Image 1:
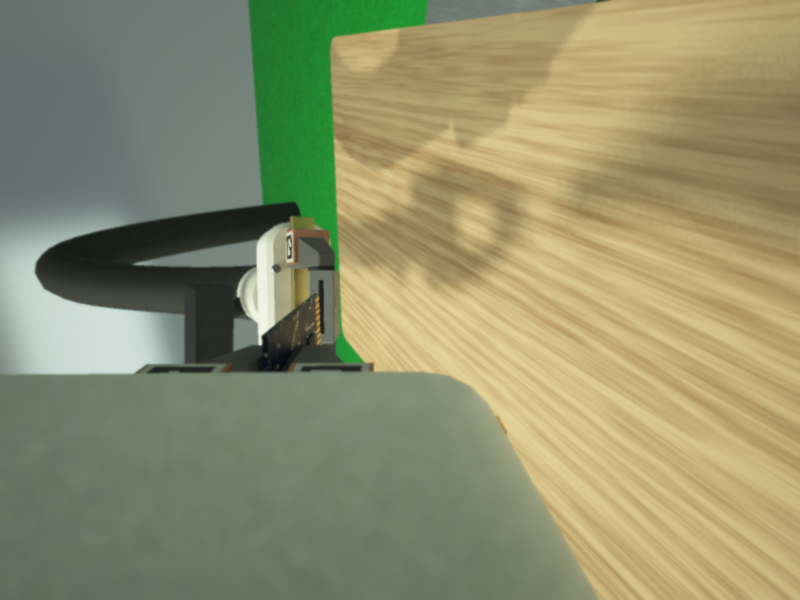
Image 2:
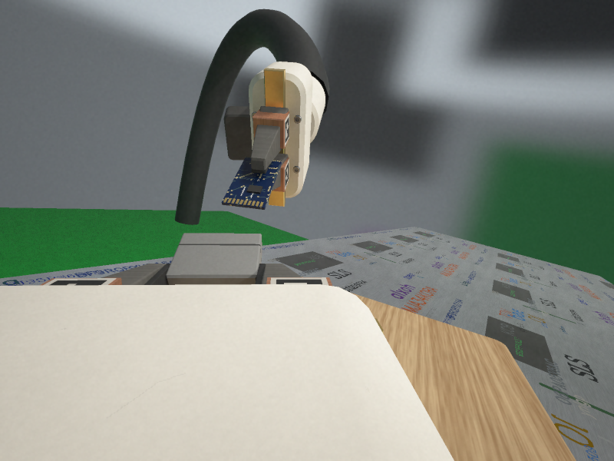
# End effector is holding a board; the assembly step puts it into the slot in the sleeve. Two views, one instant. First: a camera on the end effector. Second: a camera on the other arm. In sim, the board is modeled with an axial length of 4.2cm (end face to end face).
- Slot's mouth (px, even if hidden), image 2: [224, 242]
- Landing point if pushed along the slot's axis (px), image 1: [328, 316]
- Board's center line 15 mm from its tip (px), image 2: [251, 188]
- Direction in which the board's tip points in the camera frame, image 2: [-0.14, 0.69, -0.71]
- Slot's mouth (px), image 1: [321, 306]
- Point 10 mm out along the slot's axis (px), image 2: [227, 228]
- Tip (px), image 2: [242, 206]
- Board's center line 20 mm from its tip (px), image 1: [298, 346]

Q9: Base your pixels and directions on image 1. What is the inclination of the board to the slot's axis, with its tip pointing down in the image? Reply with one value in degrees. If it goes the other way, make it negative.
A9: -11
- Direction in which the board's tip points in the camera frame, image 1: [0.08, -0.24, 0.97]
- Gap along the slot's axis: 32.1 mm

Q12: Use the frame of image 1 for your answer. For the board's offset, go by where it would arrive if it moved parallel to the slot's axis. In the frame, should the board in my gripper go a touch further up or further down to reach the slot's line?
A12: up

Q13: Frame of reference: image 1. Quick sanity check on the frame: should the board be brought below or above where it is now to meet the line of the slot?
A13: Above
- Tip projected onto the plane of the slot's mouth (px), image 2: [234, 248]
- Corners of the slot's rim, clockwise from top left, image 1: [318, 279], [323, 279], [324, 333], [319, 333]

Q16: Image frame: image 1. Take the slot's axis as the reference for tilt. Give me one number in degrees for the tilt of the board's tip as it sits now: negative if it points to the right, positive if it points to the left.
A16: -8°

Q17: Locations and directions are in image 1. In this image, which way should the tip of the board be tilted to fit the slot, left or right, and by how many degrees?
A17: Left, 8 degrees

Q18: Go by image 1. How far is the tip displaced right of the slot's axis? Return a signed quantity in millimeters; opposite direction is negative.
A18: 2.9

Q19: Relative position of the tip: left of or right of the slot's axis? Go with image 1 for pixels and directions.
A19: Right
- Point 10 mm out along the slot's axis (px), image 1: [318, 308]
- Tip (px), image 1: [317, 325]
